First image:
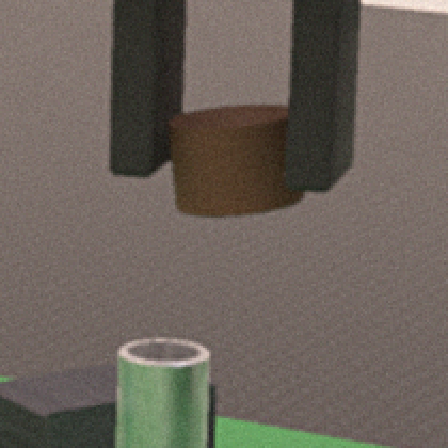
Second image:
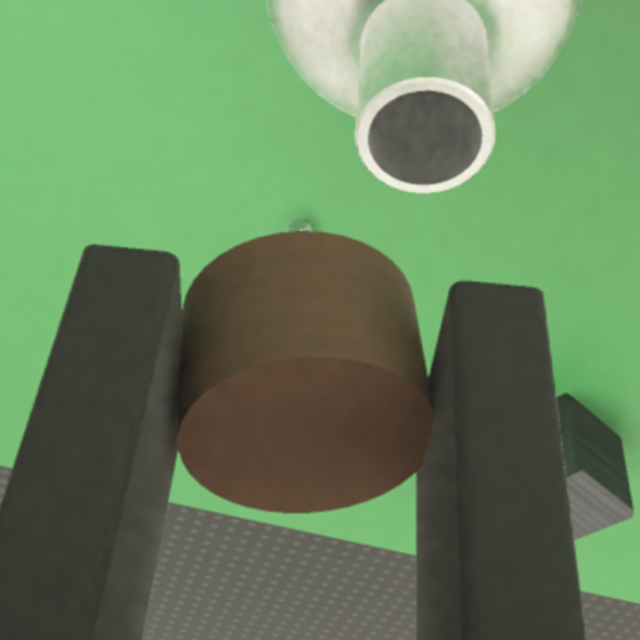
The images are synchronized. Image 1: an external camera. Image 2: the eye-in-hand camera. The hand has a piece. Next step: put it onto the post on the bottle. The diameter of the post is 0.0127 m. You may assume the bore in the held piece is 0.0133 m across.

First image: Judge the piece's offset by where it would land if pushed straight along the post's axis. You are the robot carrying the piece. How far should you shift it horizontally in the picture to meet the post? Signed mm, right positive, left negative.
-10 mm
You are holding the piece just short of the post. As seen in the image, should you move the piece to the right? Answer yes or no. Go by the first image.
No
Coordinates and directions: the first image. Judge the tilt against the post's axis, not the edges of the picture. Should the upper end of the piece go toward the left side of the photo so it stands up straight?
No
